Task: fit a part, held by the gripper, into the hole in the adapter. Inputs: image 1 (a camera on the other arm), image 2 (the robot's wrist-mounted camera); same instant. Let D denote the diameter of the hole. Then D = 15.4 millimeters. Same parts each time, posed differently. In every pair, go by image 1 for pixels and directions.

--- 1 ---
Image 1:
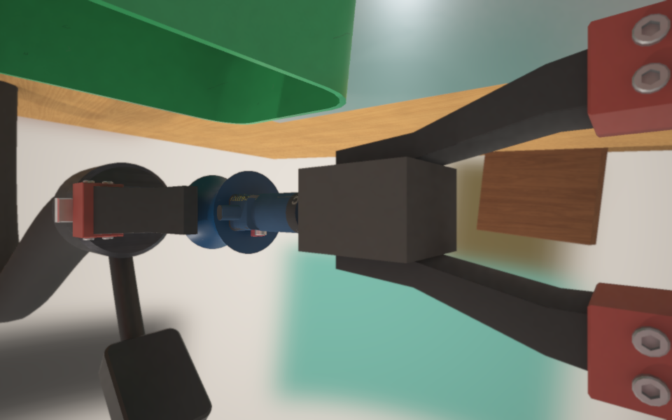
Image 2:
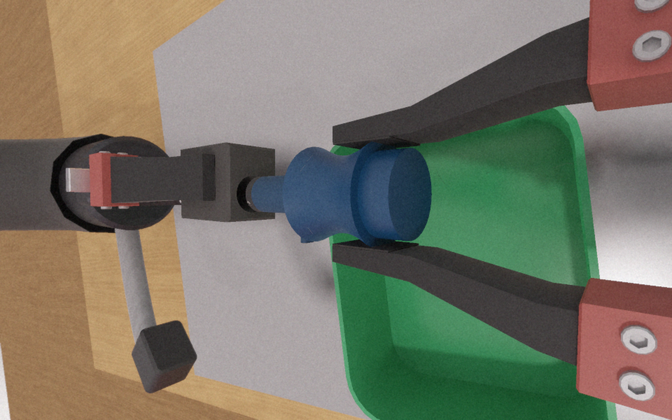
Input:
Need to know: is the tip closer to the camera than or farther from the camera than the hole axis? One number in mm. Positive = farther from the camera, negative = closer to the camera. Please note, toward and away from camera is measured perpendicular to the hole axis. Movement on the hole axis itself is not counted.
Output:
0.0
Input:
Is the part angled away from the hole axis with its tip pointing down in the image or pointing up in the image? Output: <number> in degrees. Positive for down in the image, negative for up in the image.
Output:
0

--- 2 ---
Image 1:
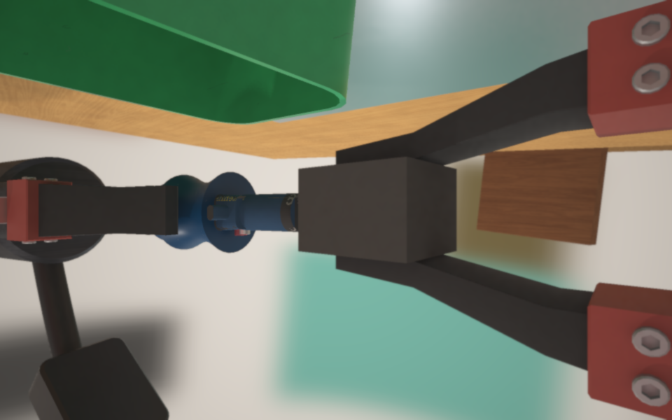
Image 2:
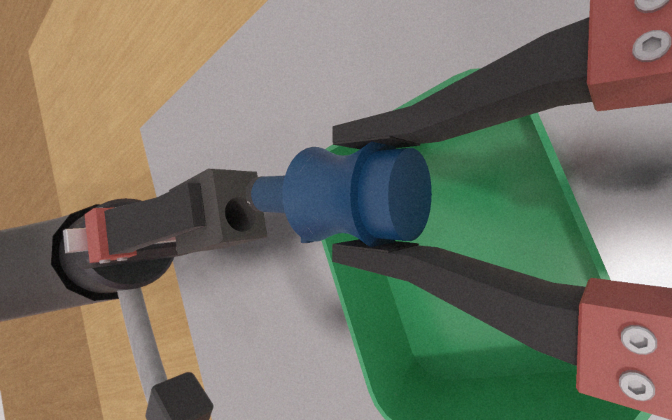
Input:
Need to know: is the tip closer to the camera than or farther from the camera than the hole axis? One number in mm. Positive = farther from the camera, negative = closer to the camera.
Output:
5.4
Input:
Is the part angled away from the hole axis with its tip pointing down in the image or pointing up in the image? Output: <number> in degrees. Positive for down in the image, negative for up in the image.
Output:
0

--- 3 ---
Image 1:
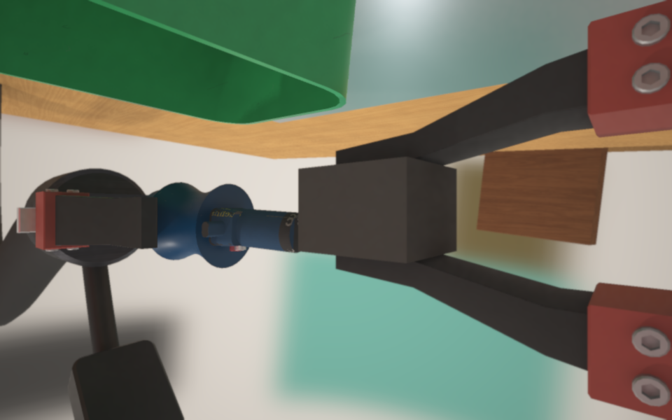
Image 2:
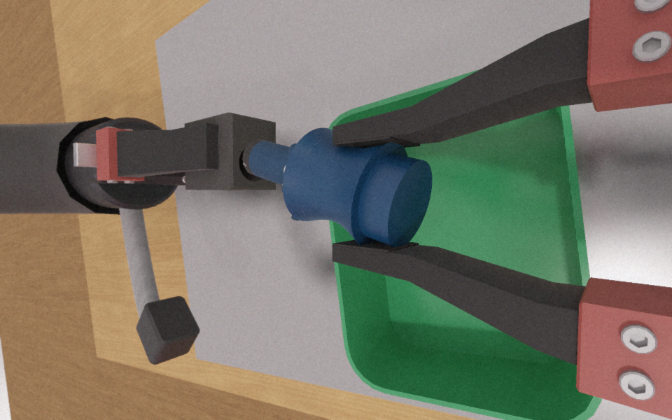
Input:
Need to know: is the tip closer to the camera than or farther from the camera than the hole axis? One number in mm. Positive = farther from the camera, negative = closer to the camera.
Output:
2.0
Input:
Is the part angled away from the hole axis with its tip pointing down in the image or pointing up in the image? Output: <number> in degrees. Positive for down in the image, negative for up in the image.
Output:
2

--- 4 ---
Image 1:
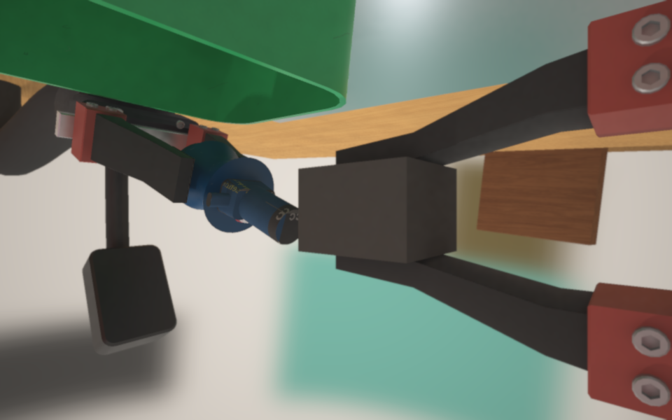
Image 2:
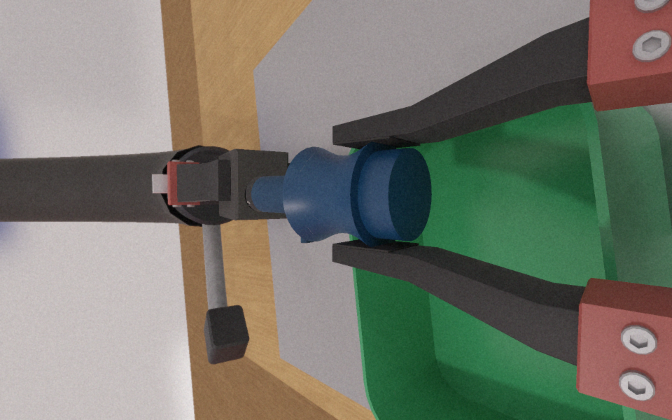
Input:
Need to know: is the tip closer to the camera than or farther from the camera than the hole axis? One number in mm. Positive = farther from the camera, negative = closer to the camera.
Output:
0.6
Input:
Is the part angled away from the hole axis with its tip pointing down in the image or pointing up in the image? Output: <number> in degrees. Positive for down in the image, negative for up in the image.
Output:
21
